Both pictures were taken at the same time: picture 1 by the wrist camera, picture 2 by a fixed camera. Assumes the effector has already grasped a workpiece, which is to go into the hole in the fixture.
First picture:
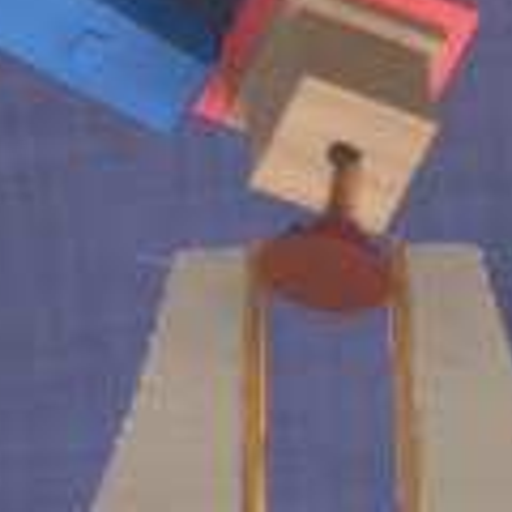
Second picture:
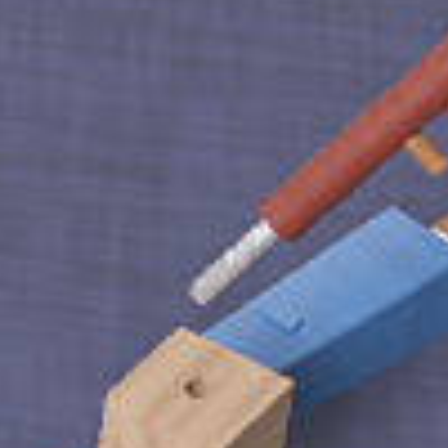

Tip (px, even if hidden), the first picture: (337, 237)
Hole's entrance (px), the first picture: (343, 155)
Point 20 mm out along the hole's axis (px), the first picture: (352, 268)
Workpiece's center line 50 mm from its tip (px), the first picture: (330, 254)
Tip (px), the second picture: (199, 293)
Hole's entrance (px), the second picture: (200, 388)
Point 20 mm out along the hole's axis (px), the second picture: (221, 248)
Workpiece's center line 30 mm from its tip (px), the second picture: (376, 134)
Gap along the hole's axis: 12.3 mm
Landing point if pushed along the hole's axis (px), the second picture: (186, 378)
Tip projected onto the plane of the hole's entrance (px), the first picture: (332, 169)
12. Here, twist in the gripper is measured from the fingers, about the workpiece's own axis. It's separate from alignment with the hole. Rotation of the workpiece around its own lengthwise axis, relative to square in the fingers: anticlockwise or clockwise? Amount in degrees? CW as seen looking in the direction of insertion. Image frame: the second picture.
Hard to tell from this view: somewhere between 26 degrees clockwise and 7 degrees anticlockwise. A closer look or another angle would help.
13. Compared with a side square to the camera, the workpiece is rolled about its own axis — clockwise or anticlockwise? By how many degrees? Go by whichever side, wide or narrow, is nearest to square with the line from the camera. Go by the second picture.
Hard to tell from this view: somewhere between 36 degrees clockwise and 17 degrees anticlockwise. I'd look again from closer, or from another side.
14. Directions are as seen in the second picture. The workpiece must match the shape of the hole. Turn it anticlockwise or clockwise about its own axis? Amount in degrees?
Can't tell exactly from this view: somewhere between 23 degrees clockwise and 10 degrees anticlockwise. A closer look or another angle would help.
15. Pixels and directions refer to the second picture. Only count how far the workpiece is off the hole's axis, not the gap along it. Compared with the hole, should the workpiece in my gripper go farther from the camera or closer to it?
It should go closer to the camera.
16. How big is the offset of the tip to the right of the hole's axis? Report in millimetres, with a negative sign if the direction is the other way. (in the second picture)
-1.7
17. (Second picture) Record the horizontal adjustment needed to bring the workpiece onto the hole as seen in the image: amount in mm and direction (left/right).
1.7 mm right
